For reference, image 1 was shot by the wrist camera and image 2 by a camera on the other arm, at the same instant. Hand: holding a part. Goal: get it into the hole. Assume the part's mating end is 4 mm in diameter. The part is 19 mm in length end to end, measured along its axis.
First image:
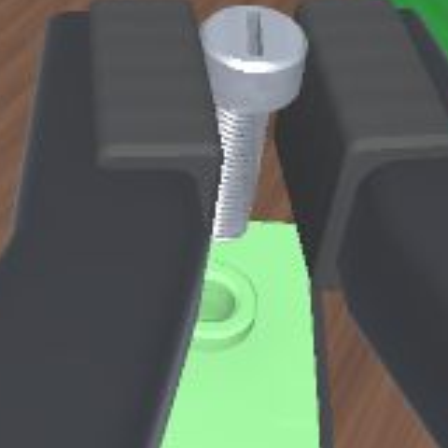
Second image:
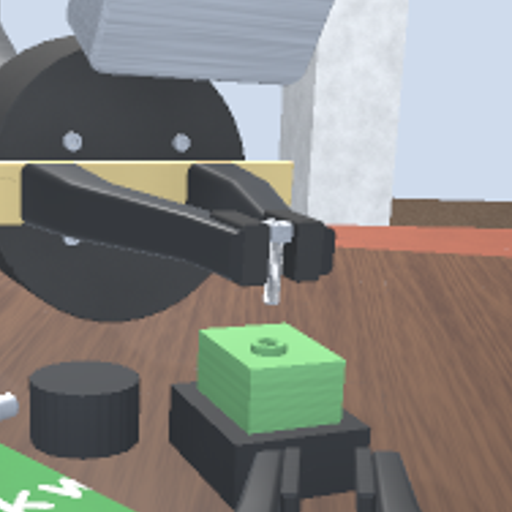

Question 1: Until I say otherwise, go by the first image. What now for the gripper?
It's lined up and straight, so push it straight in.
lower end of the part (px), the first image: (223,225)
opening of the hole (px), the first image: (209,296)
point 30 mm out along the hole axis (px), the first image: (262,21)
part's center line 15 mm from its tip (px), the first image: (247,81)
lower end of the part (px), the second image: (270,302)
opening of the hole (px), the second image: (268,341)
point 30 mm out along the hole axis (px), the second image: (275,218)
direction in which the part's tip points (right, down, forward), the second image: [-0.09, 0.94, 0.32]
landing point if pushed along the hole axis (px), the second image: (268,341)
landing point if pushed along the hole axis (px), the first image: (208,297)
